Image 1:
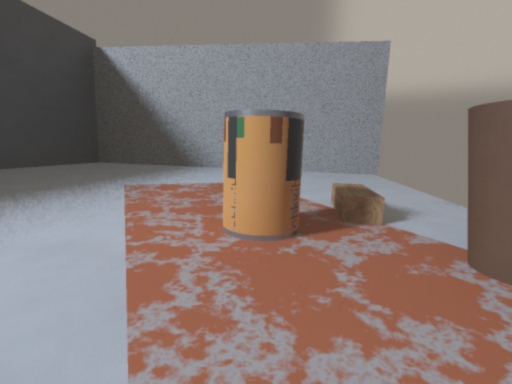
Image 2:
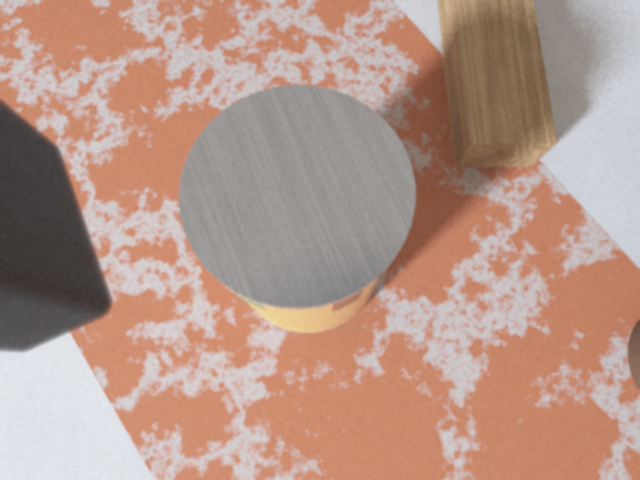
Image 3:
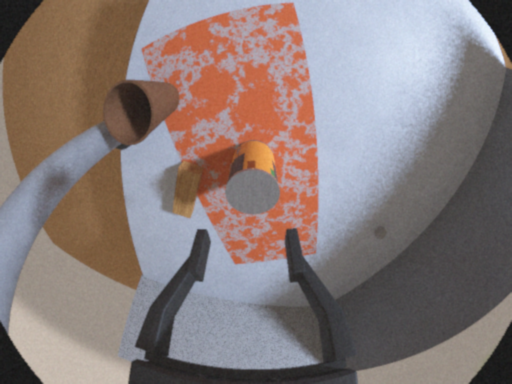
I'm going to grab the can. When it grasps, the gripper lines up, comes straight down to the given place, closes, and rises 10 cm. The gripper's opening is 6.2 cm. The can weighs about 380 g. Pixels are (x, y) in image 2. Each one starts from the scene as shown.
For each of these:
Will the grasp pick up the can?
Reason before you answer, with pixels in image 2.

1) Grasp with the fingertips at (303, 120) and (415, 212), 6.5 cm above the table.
Way in: clear.
The fingers overlap it by 4.5 cm from their tips.
They meet a corner or a slope.
That's too steep for friction to hold.
Answer: No.

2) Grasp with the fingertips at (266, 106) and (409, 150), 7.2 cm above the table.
Way in: clear.
The fingers overlap it by 3.8 cm from their tips.
They meet a corner or a slope.
That's too steep for friction to hold.
Answer: No.
